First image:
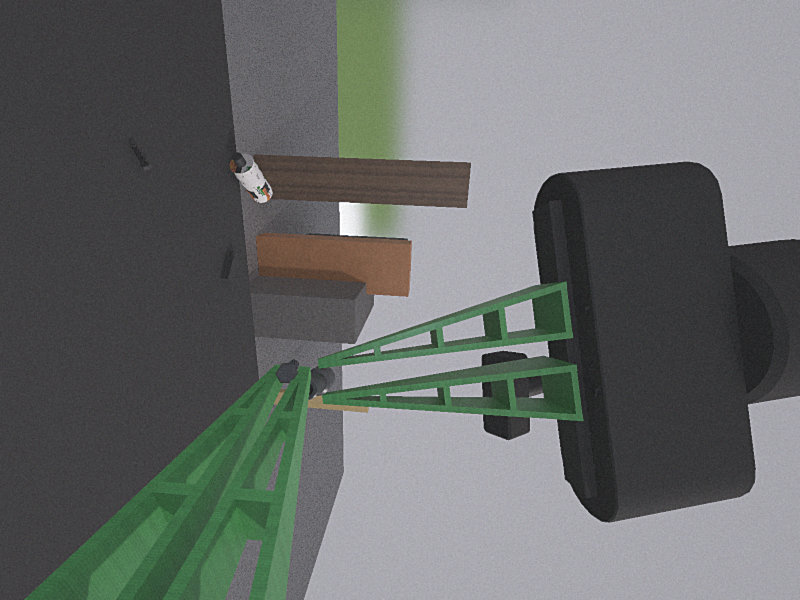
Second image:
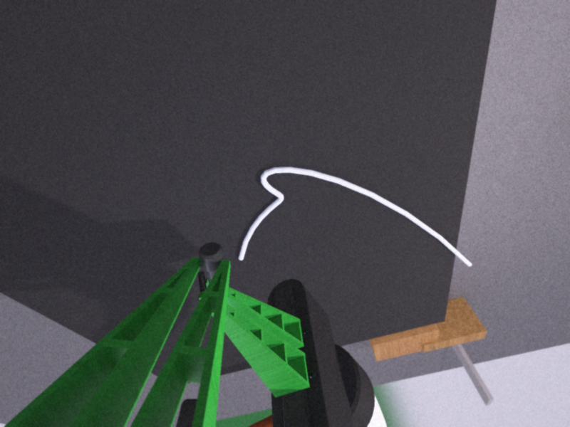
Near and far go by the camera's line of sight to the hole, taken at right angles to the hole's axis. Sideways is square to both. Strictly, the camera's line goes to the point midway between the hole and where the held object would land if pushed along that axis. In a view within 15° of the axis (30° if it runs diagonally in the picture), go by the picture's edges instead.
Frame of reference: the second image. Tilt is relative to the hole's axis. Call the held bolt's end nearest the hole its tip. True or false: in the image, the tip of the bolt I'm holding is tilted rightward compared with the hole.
True

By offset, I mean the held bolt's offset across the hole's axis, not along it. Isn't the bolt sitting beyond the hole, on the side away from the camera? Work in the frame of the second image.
Yes

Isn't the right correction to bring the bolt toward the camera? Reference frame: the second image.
Yes

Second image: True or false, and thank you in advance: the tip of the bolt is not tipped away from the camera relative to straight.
False

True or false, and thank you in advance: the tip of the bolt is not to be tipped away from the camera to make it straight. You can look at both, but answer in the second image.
True

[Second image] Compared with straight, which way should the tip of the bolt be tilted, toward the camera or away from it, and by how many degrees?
Toward the camera, 11°

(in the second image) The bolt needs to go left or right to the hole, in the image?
Right

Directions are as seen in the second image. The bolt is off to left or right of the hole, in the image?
Left

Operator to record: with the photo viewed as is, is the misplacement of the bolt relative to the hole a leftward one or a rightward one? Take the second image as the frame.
Leftward
